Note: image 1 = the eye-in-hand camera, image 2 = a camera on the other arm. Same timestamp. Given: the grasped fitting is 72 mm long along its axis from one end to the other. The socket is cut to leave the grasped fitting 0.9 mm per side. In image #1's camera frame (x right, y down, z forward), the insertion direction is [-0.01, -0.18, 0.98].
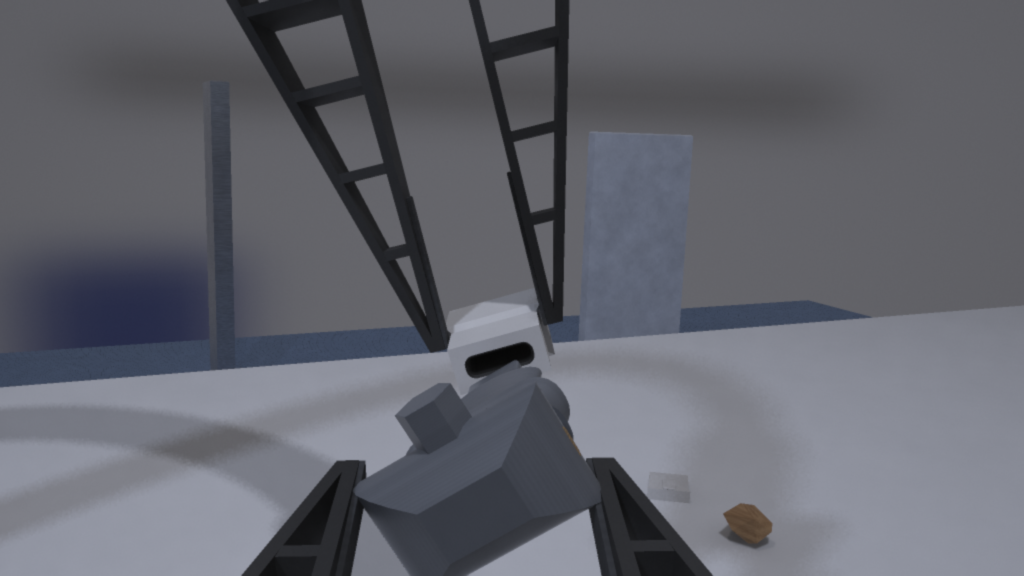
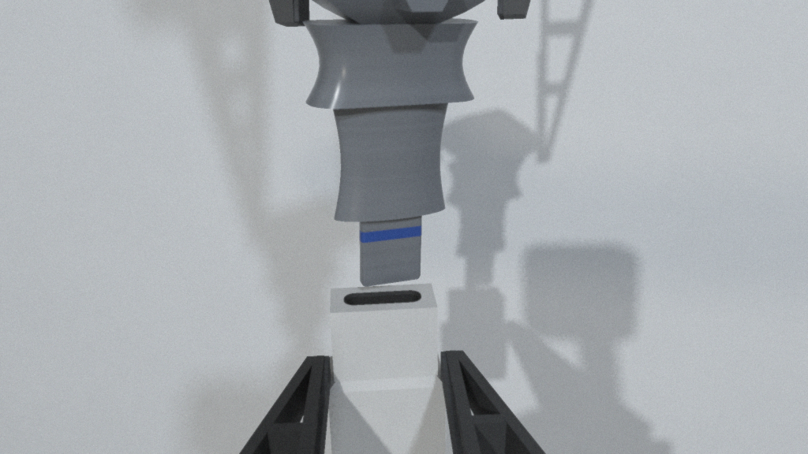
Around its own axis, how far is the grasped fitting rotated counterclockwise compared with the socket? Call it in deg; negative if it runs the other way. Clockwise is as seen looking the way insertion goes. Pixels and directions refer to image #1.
+16
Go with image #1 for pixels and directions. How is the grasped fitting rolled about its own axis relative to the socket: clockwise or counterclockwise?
Counterclockwise
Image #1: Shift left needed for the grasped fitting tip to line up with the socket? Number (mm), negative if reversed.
-1.0
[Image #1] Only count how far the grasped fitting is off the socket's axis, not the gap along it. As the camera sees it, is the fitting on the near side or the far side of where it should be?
the far side
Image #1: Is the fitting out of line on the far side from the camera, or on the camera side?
On the far side from the camera, 3.5 mm.
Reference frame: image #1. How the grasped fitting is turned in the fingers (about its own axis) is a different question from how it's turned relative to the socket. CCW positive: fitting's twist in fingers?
+32°
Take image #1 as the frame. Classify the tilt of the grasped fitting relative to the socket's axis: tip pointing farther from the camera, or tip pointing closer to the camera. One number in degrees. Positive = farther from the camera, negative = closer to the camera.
-1
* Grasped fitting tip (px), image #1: [495, 377]
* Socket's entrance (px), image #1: [499, 360]
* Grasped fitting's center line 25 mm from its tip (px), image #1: [490, 412]
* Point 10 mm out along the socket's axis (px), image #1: [499, 371]
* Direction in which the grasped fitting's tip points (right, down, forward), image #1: [0.02, -0.19, 0.98]
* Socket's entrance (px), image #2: [382, 297]
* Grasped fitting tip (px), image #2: [390, 280]
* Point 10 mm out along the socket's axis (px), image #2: [381, 254]
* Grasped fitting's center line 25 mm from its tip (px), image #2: [391, 170]
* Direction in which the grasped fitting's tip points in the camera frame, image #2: [-0.01, 0.93, 0.36]
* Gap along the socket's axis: 2.5 mm
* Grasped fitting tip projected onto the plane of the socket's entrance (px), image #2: [390, 290]
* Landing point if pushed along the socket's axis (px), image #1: [495, 374]
